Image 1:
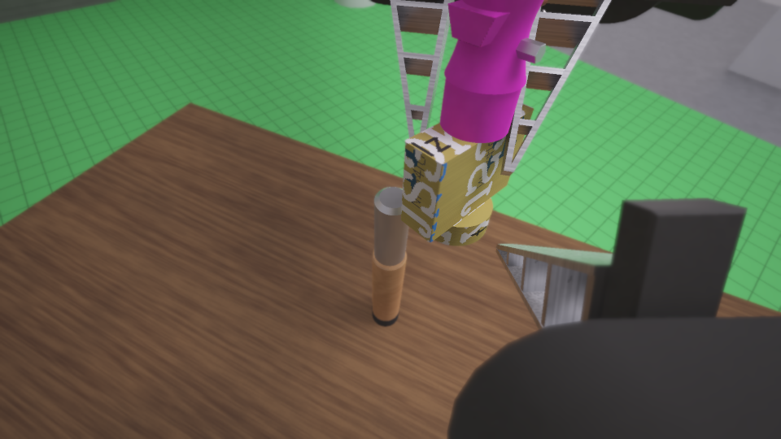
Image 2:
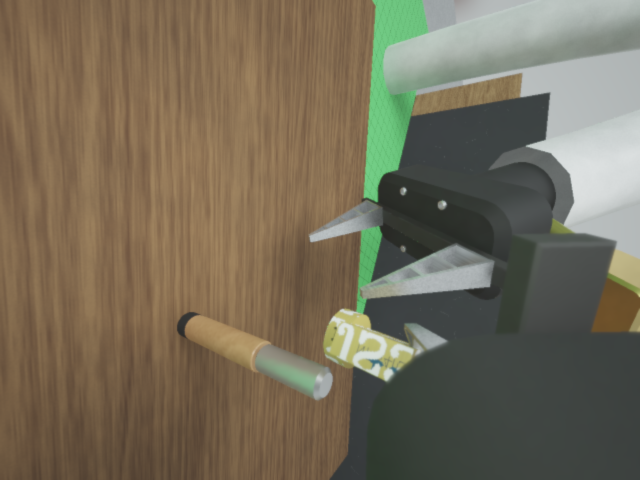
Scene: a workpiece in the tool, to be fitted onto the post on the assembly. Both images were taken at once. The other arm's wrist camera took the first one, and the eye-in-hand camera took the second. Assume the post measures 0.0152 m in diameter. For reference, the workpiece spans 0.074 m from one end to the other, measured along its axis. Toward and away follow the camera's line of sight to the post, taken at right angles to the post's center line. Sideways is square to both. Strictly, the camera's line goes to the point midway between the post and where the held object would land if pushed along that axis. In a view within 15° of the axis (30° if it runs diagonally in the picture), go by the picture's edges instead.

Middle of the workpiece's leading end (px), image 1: (452, 220)
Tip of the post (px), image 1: (393, 197)
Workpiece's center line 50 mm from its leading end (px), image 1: (482, 85)
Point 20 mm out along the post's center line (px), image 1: (396, 158)
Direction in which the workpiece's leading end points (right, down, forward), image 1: [-0.01, 0.68, 0.73]
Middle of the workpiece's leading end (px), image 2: (339, 333)
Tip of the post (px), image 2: (326, 385)
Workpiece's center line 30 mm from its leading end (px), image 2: (400, 359)
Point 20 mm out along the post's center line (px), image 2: (364, 402)
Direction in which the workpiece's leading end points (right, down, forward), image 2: [-0.78, -0.16, 0.61]
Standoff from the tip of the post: 0.35 cm
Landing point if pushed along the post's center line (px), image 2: (332, 331)
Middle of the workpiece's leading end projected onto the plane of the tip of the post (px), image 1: (450, 226)
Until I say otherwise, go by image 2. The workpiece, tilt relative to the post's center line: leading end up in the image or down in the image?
Up
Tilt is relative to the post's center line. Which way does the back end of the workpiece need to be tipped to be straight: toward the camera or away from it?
The back end needs to be tipped away from the camera.
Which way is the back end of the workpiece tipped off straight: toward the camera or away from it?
The back end is tipped toward the camera.
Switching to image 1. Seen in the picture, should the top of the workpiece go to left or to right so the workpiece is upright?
right
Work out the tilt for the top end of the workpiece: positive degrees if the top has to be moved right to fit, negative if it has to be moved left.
+2°
